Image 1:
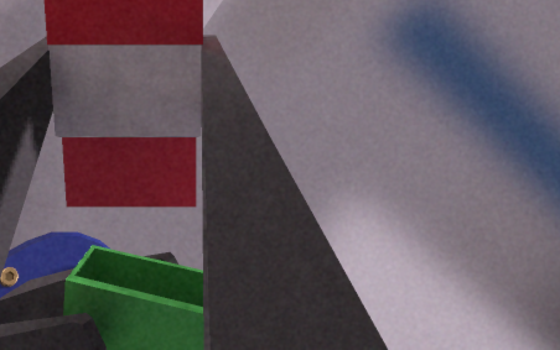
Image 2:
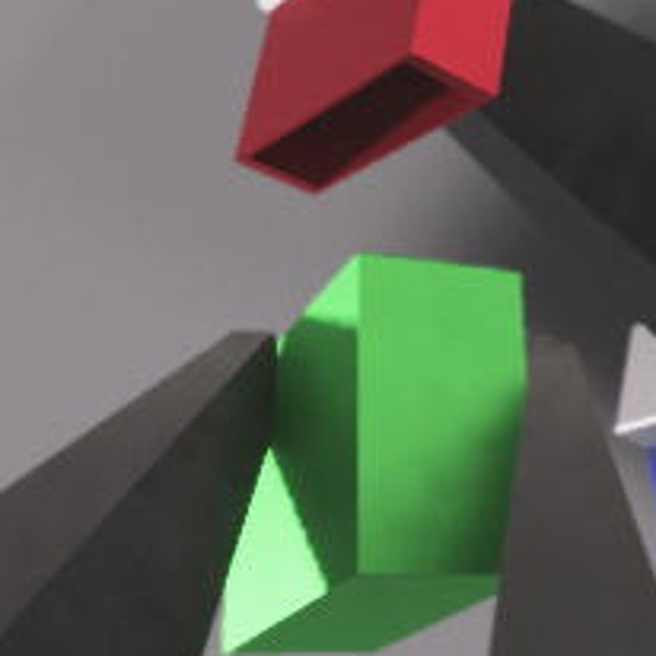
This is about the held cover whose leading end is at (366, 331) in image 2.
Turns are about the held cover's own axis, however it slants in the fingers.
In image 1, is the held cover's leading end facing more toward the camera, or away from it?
Toward

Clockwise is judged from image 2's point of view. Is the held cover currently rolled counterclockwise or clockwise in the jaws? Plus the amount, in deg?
Clockwise, 27°

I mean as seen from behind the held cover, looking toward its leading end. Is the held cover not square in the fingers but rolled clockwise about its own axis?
Yes

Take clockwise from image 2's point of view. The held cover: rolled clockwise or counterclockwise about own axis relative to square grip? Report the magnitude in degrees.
Clockwise, 27°

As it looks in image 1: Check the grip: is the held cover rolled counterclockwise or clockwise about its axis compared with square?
Counterclockwise
